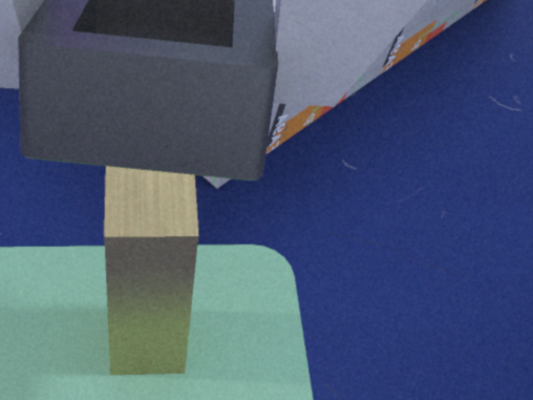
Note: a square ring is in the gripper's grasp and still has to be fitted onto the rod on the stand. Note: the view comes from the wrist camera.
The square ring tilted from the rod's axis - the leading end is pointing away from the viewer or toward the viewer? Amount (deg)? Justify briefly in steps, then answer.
If it were straight, the square ring would be seen about 45° from end-on
It's seen about 65° from end-on
Its back end leans 65 - 45 = 20° away from the viewer, so its leading end points toward the viewer
Answer: toward, 20°

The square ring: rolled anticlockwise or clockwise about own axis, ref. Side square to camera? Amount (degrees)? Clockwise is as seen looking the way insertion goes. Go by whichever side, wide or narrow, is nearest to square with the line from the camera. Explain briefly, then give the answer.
Across its leading end, its midline runs from [43, 108] to [261, 130]
Square to the camera, that would run from [42, 111] to [260, 126]
So it's rolled about 4° clockwise
Answer: clockwise, 4°

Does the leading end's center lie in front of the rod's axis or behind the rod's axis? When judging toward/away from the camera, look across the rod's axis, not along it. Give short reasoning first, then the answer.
Leading end at [152, 119], rod at [150, 200]
Gap along the axis ≈ 25.4 mm
Pushed straight on, it lands at [149, 260]
Its miss has a component of 60.6 px toward the viewer
Scale that way ≈ 6.11 px/mm
Offset = 60.6 / 6.11 = 9.9 mm
Answer: in front

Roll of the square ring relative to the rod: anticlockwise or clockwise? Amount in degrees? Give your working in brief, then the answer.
Across its leading end, its midline runs from [43, 108] to [261, 130]
Matched to the rod, that would run from [41, 114] to [260, 124]
So it's rolled about 7° clockwise
Answer: clockwise, 7°

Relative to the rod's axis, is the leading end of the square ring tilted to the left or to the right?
left
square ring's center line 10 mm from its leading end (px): [158, 26]
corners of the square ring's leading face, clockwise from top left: [64, 67], [259, 87], [262, 183], [17, 159]
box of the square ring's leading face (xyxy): [17, 67, 262, 183]
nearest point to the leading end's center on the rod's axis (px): [154, 55]
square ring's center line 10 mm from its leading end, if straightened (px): [154, 44]
